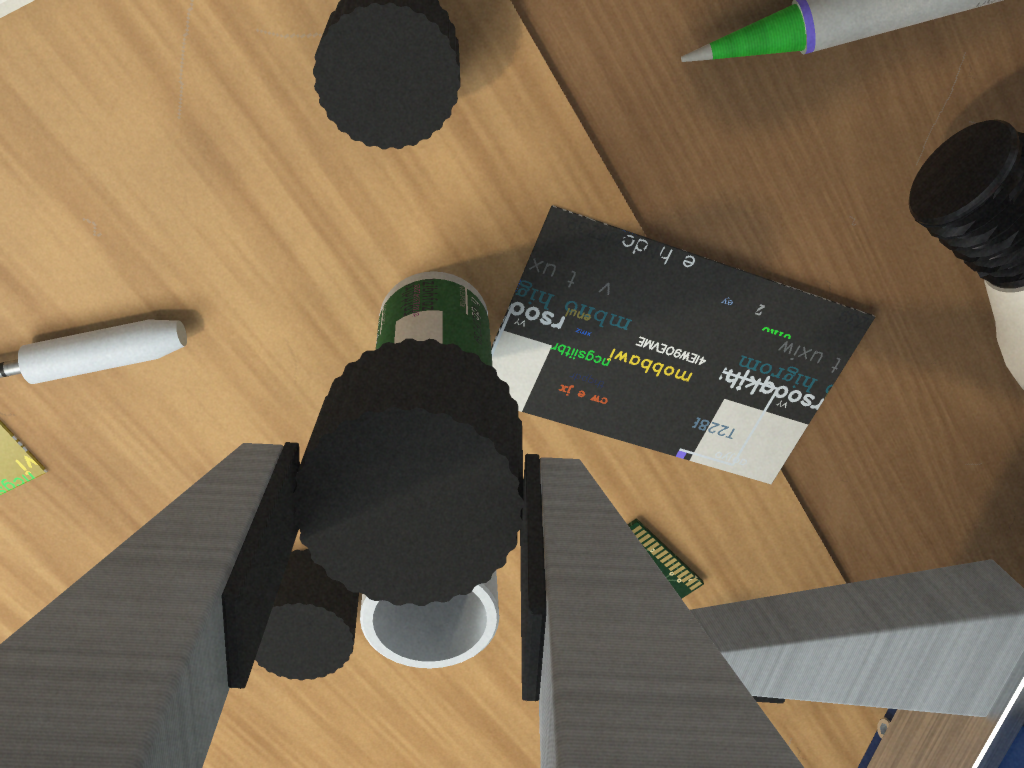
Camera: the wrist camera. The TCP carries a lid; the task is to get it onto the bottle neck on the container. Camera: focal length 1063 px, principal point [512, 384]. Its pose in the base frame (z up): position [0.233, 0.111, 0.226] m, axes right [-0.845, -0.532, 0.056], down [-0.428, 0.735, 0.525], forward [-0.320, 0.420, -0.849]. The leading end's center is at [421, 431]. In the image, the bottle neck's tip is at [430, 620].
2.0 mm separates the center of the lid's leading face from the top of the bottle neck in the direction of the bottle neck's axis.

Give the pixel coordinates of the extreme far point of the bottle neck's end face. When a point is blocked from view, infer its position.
[428, 668]
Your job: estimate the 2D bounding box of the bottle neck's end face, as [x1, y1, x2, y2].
[363, 570, 496, 667]
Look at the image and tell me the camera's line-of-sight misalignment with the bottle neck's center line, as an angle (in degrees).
44°
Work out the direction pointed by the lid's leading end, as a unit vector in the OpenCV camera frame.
[0.00, -0.42, 0.91]
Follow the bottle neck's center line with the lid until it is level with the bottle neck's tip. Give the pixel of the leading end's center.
[421, 423]
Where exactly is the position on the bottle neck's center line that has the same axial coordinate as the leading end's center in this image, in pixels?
[429, 630]
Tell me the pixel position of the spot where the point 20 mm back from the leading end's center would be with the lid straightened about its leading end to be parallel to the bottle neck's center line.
[418, 523]
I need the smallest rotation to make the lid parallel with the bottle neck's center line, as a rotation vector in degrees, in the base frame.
[-4, -6, 0]
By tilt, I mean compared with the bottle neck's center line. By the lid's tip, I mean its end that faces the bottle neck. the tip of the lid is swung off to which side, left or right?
right
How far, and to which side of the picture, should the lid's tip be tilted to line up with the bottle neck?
4° to the left
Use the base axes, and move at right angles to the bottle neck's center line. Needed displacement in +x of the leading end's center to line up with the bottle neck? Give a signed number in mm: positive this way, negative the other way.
-19.9
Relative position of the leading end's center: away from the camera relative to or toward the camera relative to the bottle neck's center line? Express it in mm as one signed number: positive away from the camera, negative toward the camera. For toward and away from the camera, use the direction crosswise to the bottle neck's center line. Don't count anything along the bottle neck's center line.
-37.8
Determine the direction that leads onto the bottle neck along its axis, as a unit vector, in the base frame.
[0.00, 0.00, -1.00]
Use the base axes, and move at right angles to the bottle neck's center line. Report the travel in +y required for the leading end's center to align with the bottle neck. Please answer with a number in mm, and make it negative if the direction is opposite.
32.3
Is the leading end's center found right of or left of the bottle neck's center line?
Left
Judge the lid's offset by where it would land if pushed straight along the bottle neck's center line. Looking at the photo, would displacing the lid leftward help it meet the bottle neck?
No
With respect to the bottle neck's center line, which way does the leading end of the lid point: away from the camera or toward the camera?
Away
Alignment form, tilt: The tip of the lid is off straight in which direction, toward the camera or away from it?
The tip is off straight by 7° away from the camera.
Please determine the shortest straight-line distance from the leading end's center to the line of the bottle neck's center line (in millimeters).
37.9 mm
